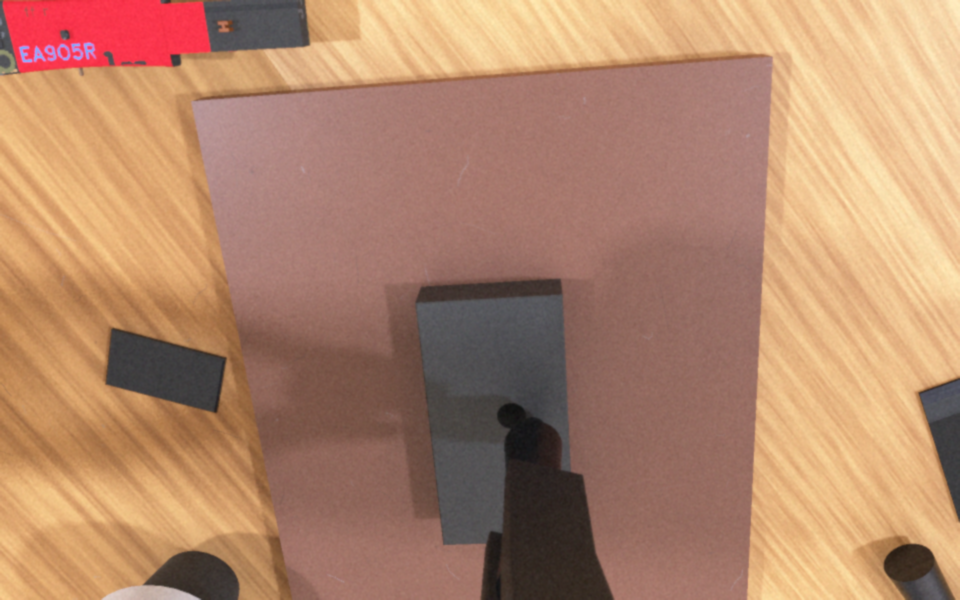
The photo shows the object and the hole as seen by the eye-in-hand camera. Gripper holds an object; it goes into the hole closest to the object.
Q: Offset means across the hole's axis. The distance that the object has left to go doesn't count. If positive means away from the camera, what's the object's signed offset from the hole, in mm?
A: +1 mm

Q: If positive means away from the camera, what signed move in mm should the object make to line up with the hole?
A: -1 mm

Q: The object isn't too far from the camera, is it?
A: Yes, it is.

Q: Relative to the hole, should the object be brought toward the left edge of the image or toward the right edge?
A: It should be brought toward the left edge.

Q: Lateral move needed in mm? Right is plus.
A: -6 mm
